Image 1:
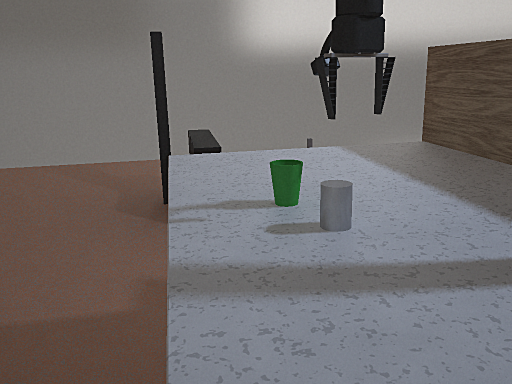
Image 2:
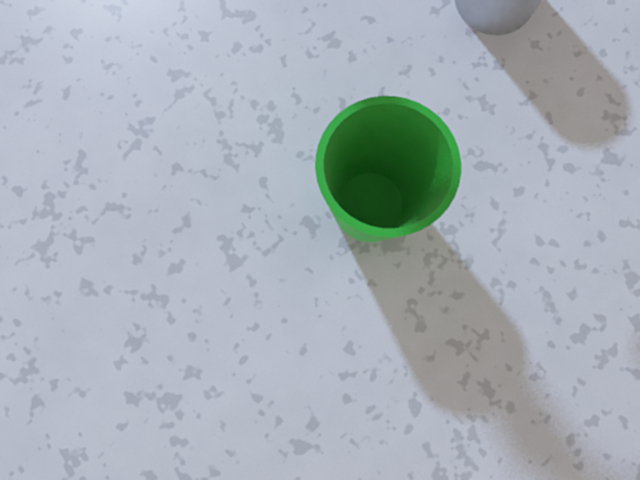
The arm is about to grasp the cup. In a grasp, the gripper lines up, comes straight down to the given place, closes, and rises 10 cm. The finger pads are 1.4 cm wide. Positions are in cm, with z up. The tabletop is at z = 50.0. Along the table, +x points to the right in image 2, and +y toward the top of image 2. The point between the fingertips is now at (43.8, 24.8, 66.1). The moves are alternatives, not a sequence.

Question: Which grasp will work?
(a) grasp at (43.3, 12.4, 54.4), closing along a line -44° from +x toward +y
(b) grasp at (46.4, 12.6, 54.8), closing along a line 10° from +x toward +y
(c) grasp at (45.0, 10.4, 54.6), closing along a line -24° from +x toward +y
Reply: (b)

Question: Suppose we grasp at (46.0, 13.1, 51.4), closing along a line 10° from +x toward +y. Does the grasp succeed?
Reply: Yes

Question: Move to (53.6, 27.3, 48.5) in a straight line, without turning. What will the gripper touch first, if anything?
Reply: The steel cylinder

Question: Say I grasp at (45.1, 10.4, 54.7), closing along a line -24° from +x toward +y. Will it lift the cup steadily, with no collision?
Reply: No

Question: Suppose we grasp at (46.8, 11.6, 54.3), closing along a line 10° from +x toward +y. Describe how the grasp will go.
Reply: It's held firmly, and lifts cleanly.

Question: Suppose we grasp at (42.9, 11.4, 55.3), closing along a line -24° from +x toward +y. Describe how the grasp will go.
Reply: A finger catches its edge, and pushes it aside.

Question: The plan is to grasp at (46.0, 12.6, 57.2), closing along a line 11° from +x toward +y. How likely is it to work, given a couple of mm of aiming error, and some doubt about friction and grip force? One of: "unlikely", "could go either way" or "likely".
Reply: likely
